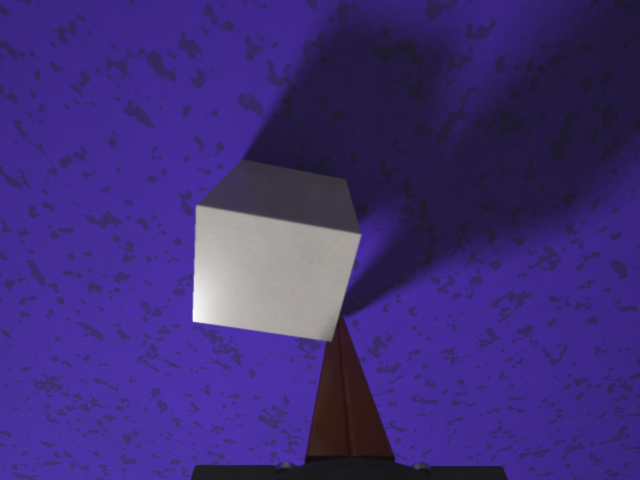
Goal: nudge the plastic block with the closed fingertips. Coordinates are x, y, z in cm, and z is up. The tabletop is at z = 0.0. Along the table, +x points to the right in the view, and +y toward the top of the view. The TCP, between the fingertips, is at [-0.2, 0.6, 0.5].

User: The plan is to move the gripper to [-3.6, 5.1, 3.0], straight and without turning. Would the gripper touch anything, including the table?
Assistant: Yes.

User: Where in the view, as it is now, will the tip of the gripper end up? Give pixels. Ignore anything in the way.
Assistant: [246, 266]
